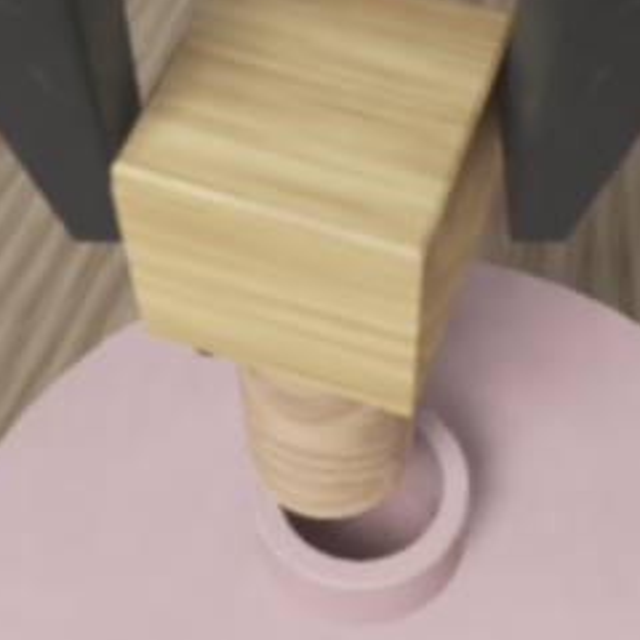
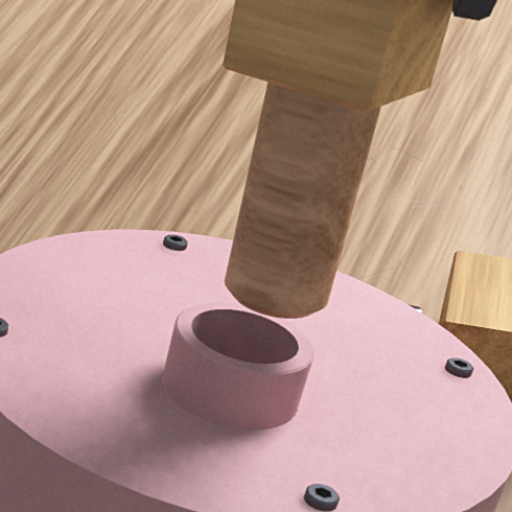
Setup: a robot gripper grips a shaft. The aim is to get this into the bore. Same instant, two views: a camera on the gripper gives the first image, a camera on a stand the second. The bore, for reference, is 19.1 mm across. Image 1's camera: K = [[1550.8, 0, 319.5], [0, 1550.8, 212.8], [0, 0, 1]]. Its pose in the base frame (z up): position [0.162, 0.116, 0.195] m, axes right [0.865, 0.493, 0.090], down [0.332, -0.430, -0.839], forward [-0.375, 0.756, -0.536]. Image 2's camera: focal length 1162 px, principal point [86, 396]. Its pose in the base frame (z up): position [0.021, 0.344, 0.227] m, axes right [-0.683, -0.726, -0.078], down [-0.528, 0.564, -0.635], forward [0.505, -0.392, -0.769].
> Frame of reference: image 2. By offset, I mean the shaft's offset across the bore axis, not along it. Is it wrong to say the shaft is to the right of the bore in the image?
No
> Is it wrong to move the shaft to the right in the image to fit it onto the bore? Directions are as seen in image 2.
Yes
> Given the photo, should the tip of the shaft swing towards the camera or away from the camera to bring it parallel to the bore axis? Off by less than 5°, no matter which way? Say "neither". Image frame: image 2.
neither
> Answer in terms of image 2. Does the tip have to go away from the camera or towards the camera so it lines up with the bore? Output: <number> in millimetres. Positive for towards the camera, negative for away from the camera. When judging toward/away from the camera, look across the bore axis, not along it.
0
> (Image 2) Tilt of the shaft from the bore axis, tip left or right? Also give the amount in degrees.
1.9° right
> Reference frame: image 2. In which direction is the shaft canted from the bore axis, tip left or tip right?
right
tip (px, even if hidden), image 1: [329, 447]
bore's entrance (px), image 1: [360, 482]
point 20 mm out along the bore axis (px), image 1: [354, 398]
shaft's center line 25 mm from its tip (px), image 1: [326, 334]
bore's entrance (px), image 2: [245, 335]
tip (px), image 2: [273, 299]
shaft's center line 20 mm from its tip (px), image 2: [301, 188]
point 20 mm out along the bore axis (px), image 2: [273, 230]
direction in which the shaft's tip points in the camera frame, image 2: [-0.14, 0.86, 0.49]
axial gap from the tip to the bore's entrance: 8 mm
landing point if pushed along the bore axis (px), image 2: [262, 341]
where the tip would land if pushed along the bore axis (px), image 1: [332, 480]
